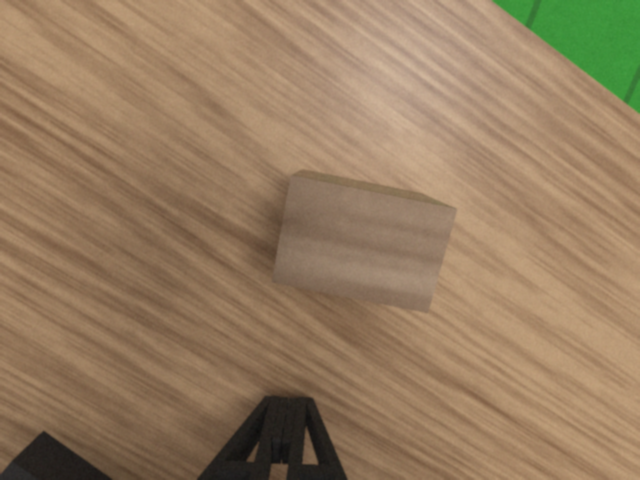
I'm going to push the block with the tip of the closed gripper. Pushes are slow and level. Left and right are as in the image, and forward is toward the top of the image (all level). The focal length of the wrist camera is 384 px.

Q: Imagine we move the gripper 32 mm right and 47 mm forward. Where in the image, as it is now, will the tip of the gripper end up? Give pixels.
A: (411, 244)

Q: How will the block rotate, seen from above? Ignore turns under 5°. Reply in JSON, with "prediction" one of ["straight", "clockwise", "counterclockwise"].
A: {"prediction": "counterclockwise"}
